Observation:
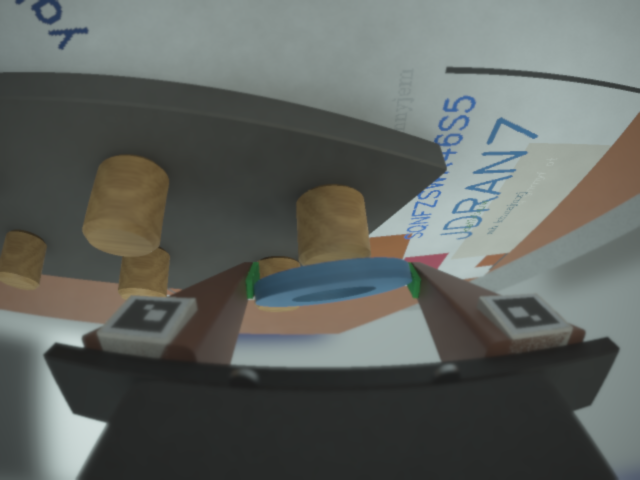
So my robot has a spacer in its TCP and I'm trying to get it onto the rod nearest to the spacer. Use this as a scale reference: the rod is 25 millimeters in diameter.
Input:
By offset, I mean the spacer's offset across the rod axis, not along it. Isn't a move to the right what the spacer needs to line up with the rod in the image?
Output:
Yes

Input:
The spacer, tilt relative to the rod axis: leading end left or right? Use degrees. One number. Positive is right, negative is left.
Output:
-3.6

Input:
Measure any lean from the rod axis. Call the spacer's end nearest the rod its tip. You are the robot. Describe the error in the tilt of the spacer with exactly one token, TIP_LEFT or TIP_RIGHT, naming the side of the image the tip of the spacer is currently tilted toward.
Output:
TIP_LEFT

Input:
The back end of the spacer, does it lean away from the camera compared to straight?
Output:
Yes

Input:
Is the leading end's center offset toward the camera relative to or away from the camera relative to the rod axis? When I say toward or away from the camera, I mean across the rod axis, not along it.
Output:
Toward

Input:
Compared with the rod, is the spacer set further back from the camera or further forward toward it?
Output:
Further forward
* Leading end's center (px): (331,277)
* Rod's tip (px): (335,263)
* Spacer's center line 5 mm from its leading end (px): (333,292)
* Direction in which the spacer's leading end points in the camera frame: [-0.13, -0.95, 0.27]
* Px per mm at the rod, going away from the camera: 1.0
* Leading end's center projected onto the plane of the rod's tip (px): (330,260)
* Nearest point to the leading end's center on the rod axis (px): (336,280)
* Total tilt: 8.3°
